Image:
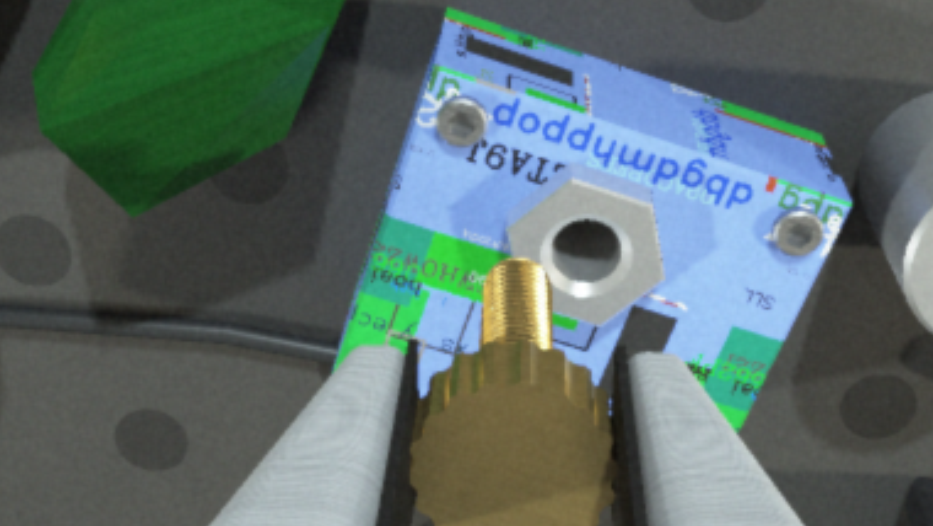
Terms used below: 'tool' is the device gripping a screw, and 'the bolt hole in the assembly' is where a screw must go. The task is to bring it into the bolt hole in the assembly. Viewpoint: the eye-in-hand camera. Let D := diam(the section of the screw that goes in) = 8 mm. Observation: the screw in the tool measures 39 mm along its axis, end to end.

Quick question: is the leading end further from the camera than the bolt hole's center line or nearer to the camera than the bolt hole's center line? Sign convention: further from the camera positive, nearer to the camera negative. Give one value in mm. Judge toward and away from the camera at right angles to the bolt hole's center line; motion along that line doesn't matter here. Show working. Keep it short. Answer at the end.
Leading end at [517, 286], bolt hole at [586, 256]
Gap along the axis ≈ 17.1 mm
Pushed straight in, it lands at [520, 223]
Its miss has a component of 32.4 px nearer to the camera
Scale that way ≈ 7.1 px/mm
Offset = 32.4 / 7.1 = 4.6 mm
So: -4.6

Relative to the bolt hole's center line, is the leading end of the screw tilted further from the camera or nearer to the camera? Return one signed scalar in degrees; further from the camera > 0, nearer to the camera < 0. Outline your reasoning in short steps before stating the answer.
Leading end at [517, 286]
30 mm back along its center line: [514, 422]
If it were straight, that would be at [510, 431]
The difference has a component of 9.1 px nearer to the camera
At about 8.72 px/mm, that's 9.1 / 8.72 = 1.0 mm
Its rear end leans asin(1.0 / 30) = 2° that way, so its leading end points further from the camera
So: 2

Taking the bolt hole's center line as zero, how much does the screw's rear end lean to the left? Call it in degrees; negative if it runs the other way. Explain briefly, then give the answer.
Leading end at [517, 286]
30 mm back along its center line: [514, 422]
If it were straight, that would be at [510, 431]
The difference has a component of 3.8 px to the right
At about 10.36 px/mm, that's 3.8 / 10.36 = 0.4 mm
Its rear end leans asin(0.4 / 30) = 1° that way, so its leading end points to the left
So: -1

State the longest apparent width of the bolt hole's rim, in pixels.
71 px

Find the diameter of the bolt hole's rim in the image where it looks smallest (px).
64 px

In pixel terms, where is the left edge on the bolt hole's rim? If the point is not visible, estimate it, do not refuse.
[550, 256]

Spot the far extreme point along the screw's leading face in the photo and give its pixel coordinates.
[517, 316]

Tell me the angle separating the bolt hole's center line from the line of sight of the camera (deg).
26 deg

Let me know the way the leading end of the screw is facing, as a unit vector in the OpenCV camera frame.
[0.02, -0.43, 0.90]

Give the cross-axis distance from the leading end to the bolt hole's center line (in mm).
9.5 mm
